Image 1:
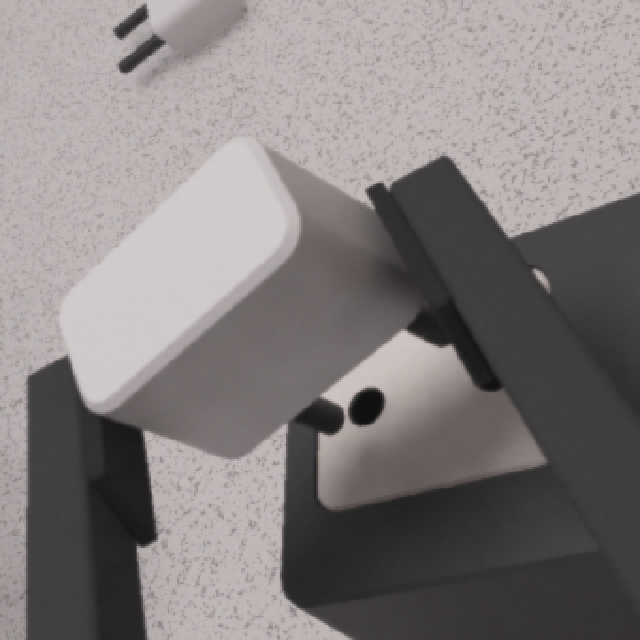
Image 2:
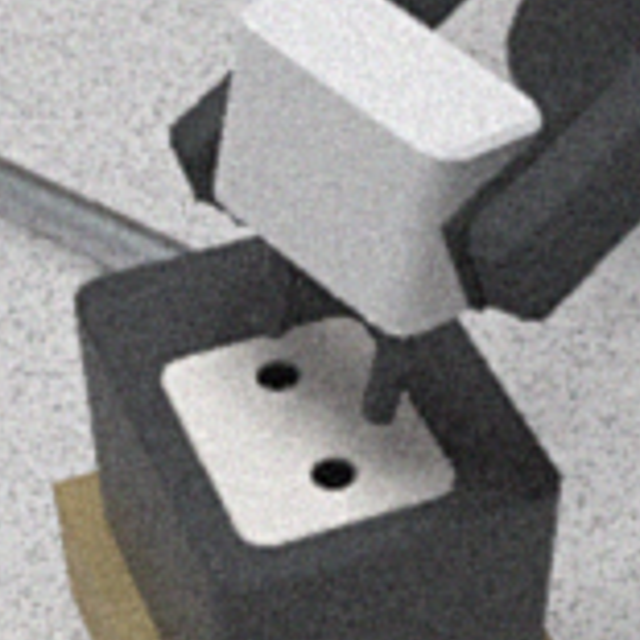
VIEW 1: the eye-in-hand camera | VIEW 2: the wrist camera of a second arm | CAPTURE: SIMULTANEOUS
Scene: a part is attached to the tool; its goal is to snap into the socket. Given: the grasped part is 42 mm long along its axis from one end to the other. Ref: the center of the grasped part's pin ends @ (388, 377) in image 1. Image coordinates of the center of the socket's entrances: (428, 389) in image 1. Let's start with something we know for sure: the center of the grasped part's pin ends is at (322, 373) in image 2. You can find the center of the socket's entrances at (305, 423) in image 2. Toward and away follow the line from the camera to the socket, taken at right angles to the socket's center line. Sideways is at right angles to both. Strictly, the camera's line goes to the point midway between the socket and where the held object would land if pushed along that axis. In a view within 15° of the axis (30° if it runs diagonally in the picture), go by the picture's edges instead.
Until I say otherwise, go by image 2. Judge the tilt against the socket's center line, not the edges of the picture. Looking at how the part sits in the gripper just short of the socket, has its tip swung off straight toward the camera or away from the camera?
Its tip has swung 4° toward the camera.
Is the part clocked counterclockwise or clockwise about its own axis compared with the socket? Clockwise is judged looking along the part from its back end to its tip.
Counterclockwise
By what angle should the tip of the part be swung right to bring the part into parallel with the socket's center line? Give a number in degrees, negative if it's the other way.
+11
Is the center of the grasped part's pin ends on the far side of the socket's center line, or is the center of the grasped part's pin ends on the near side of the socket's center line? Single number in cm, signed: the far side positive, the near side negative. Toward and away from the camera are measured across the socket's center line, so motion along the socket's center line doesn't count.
+0.02
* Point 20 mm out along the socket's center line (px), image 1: (336, 317)
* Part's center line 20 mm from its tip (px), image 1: (291, 332)
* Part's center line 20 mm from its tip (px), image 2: (353, 235)
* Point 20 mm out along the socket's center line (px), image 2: (302, 298)
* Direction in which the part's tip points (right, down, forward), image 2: [-0.18, 0.65, 0.74]
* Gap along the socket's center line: 0.81 cm
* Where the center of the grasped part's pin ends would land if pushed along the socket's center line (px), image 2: (323, 422)
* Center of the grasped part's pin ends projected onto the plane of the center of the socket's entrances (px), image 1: (424, 405)
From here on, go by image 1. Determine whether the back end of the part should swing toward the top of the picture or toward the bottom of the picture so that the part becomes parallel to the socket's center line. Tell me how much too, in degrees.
8° up
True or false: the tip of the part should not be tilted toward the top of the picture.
True
